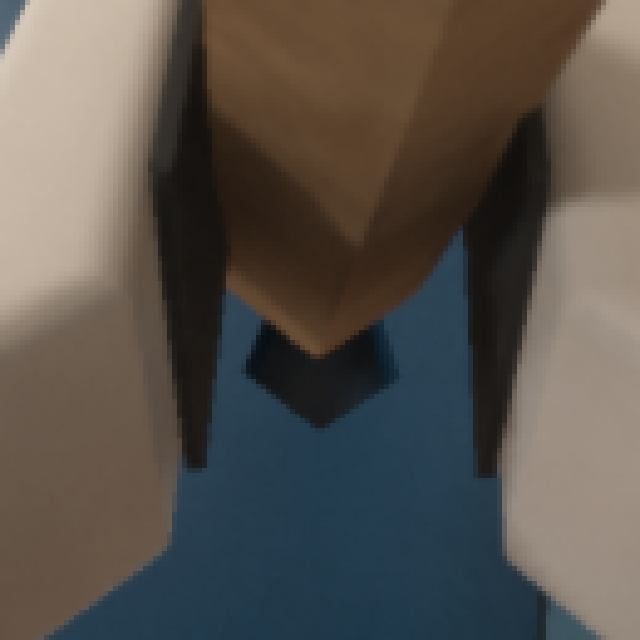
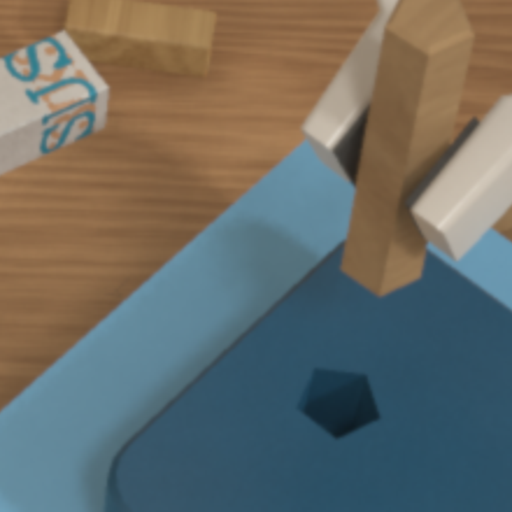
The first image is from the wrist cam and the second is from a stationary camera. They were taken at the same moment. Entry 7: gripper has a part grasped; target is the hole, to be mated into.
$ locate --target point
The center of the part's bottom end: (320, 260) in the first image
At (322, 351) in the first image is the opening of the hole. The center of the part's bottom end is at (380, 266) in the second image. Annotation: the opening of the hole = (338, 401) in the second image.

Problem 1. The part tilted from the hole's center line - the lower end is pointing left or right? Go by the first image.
Left
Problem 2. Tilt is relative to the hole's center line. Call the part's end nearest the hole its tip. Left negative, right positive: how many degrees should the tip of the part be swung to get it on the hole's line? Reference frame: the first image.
3°
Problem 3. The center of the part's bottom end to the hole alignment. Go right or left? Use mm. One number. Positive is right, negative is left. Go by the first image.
0.6
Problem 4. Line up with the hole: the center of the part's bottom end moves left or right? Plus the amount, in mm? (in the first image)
Right, 0.6 mm
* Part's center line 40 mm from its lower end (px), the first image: (384, 20)
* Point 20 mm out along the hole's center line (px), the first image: (325, 312)
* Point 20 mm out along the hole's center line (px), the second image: (356, 338)
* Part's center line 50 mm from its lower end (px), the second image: (422, 56)
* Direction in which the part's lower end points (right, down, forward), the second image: [0.00, 0.63, 0.78]
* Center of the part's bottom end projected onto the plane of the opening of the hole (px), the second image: (343, 401)
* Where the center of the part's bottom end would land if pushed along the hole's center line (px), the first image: (316, 355)
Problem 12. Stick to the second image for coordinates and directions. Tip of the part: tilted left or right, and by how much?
Right by 2°
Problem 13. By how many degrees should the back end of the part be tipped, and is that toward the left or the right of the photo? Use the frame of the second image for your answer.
2°, toward the right.
